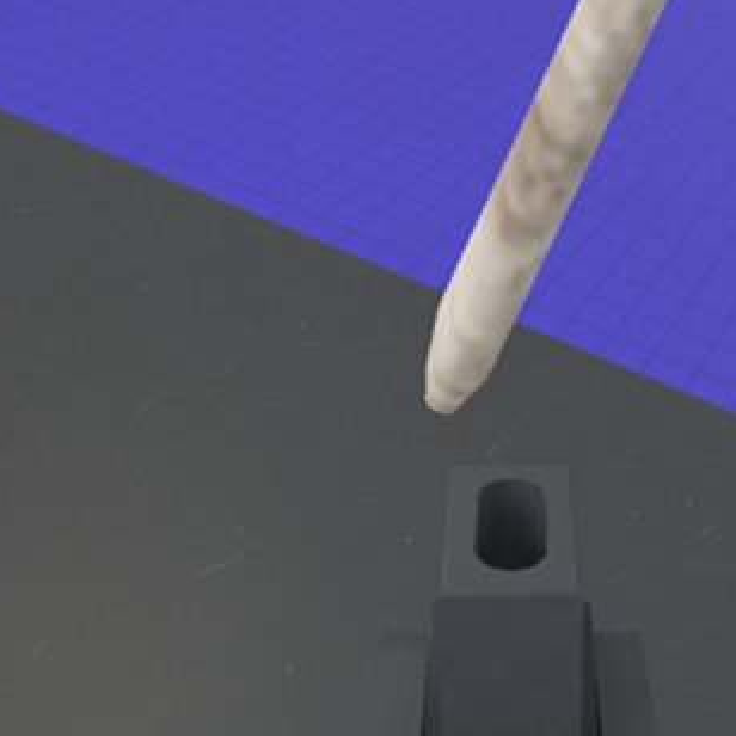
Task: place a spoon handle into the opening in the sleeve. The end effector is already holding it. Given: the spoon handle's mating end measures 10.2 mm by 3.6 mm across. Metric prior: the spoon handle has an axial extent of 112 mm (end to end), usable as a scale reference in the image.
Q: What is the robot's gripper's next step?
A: Tilt the spoon handle's back end 24 deg to the left, pivoting on its leading end. Turn it 4 deg clockwise, as seen from its back end. Shift the spoon handle 5.6 mm to the right and 18.4 mm away from the viewer. Then guide it straight in.
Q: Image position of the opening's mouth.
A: (511, 521)
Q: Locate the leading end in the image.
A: (440, 388)
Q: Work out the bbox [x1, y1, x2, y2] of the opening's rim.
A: [473, 478, 549, 570]
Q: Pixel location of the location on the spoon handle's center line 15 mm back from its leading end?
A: (526, 202)
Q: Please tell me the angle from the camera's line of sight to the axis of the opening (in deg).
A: 55
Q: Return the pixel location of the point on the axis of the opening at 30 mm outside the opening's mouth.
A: (511, 206)
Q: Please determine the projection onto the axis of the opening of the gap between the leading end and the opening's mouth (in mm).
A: 23.4
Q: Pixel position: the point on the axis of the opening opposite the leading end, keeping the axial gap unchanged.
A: (511, 278)
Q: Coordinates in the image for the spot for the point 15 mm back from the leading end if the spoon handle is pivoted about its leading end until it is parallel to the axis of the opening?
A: (437, 184)
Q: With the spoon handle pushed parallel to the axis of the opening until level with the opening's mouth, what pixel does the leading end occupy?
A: (443, 679)
